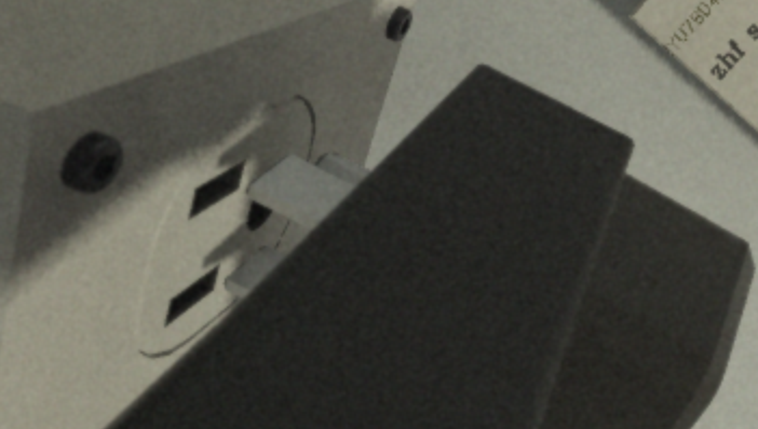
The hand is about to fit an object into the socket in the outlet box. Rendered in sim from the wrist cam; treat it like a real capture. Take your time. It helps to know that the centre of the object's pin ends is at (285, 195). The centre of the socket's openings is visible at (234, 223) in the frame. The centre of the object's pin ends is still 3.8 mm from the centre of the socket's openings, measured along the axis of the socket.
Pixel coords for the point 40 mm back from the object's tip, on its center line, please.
(639, 372)
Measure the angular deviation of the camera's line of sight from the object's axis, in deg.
74°
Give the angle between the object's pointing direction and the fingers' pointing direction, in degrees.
85°
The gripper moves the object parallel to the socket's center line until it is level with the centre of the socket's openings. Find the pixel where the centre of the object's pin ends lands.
(245, 178)
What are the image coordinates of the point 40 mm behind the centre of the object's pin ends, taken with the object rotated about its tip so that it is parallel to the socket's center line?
(652, 345)
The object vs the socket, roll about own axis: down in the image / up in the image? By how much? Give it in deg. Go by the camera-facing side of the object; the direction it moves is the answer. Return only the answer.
down, 11°
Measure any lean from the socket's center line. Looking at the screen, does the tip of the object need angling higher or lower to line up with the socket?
Lower
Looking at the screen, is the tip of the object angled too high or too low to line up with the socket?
Too high
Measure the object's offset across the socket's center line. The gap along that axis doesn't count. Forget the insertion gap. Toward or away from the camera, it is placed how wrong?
Too much toward the camera
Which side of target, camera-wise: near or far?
Near.
